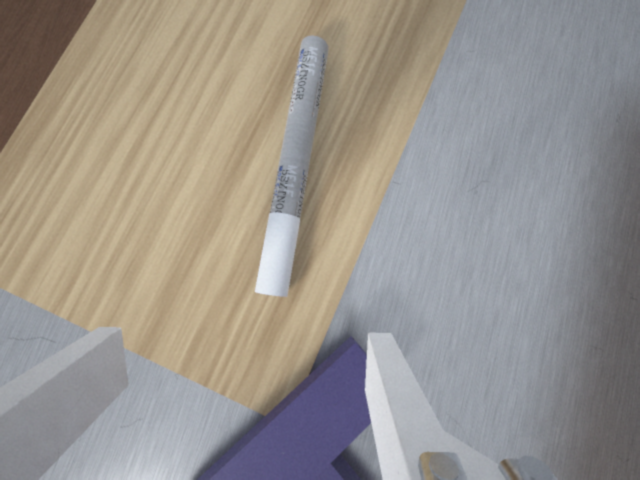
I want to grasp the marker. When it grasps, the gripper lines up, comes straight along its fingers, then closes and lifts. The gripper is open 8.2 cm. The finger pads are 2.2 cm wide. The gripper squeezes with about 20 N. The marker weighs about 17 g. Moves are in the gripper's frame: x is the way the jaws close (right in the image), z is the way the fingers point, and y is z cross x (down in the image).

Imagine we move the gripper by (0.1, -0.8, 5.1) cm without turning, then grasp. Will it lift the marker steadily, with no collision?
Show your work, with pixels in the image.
Open fingertips: (191, 284) and (354, 287)
Their height above the table: 0.9 cm
Way in: clear.
The fingers overlap it by 0.8 cm from their tips.
Width at the pads: 1.6 cm
Once gripped, the pads press on it about 10° from head-on.
Weight: about 17 g
Center of mass: (294, 163)
The pads can hold that.
Answer: Yes.
